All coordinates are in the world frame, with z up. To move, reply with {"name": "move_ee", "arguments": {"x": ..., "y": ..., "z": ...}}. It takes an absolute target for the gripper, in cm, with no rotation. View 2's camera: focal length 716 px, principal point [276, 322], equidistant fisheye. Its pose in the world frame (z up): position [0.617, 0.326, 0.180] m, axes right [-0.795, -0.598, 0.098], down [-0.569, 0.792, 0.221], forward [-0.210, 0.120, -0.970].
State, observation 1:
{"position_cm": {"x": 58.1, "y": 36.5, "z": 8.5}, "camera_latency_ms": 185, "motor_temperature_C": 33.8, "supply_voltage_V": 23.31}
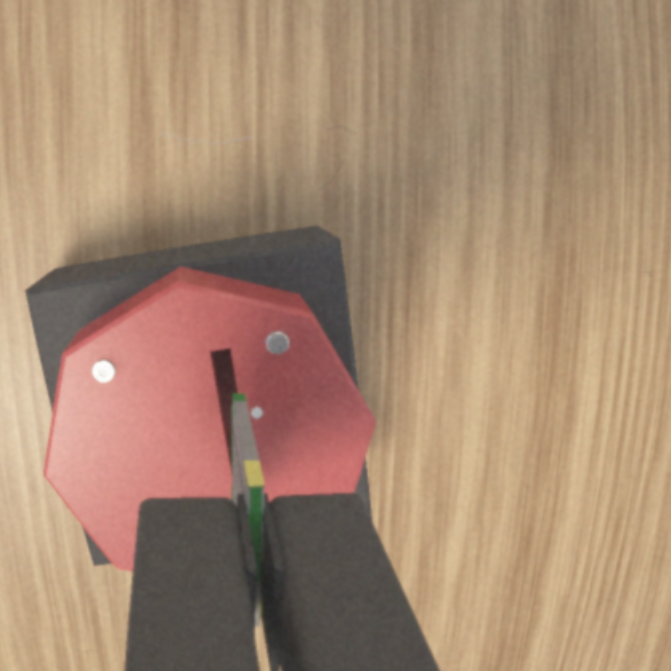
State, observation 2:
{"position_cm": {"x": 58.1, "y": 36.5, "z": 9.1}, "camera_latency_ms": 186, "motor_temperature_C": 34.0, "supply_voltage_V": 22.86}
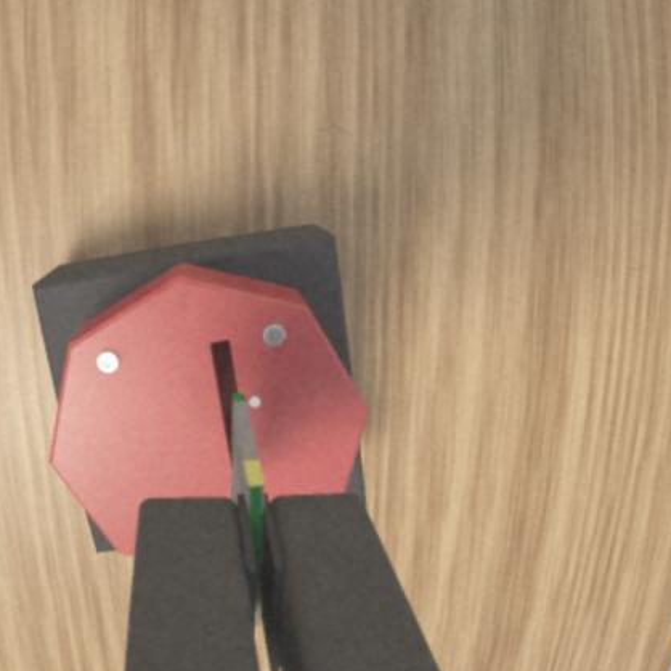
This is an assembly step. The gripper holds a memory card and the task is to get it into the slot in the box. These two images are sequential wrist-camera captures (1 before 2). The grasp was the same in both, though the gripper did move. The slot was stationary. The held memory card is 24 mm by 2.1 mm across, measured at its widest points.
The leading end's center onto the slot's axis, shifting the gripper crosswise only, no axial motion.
{"name": "move_ee", "arguments": {"x": 58.4, "y": 36.2, "z": 9.1}}
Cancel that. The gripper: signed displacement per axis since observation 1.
{"x": 0.0, "y": 0.0, "z": 0.6}
